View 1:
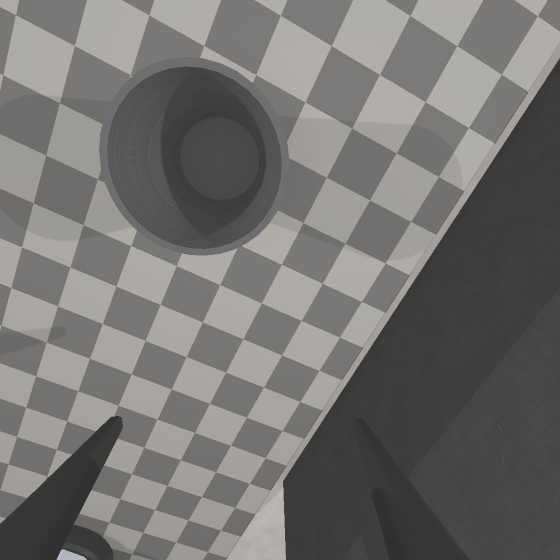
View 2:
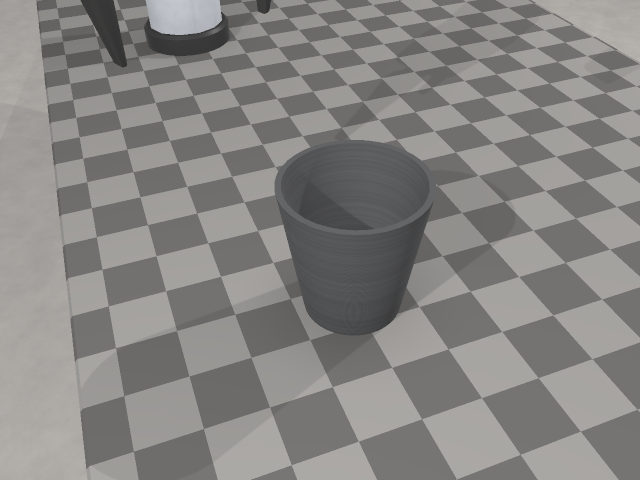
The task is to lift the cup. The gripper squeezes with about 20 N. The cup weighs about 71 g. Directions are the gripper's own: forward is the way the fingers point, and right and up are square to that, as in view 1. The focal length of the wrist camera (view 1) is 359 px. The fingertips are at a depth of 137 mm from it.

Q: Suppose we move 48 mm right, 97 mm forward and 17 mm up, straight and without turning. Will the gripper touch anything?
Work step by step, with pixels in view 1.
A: Path of the gripper's tip: [239, 423] to [329, 290]
Height above the table: 149 mm to 52 mm
Nothing is in the way.
Answer: No.

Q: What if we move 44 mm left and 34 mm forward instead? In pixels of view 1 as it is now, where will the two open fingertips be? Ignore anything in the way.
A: [54, 369] and [244, 371]

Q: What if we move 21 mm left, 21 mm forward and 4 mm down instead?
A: [92, 395] and [294, 397]

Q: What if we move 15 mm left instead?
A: [80, 422] and [313, 423]

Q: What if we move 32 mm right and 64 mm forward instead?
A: [226, 339] and [385, 341]
